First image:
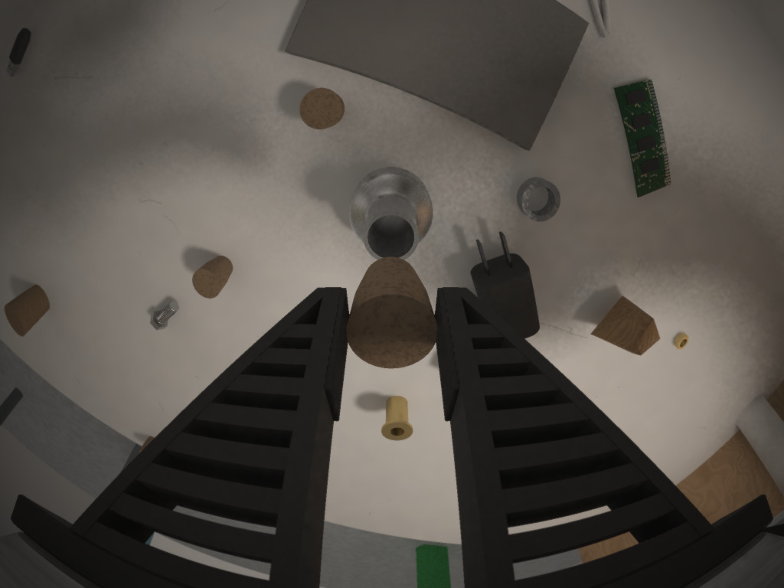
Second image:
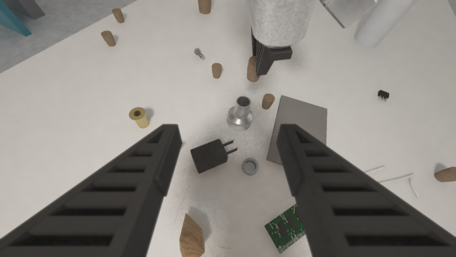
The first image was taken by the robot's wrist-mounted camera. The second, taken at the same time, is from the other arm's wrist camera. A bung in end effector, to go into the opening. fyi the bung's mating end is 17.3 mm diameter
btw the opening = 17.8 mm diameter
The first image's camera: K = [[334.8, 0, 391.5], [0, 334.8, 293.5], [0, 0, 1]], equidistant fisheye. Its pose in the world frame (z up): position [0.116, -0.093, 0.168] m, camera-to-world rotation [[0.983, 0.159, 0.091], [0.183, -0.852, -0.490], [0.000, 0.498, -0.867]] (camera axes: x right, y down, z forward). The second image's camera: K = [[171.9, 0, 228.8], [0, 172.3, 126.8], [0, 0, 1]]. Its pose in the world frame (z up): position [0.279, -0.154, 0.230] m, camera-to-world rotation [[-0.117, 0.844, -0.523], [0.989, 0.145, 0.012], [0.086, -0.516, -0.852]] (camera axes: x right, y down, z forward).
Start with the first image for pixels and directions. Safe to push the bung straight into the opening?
No. Move the bung 3.8 mm away from the viewer. Then guide it straight in.
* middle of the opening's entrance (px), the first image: (390, 237)
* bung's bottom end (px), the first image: (390, 281)
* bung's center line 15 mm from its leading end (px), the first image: (391, 312)
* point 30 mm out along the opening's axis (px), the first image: (390, 272)
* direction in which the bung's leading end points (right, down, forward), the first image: [-0.01, -0.49, 0.87]
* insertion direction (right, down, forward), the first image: [0.00, -0.50, 0.87]
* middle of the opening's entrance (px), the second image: (243, 101)
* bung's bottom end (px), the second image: (252, 77)
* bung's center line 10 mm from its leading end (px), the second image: (254, 71)
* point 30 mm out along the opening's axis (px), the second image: (247, 85)
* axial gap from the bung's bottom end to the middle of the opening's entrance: 43.0 mm
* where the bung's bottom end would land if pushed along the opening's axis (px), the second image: (246, 101)
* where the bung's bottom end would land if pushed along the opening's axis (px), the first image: (391, 228)
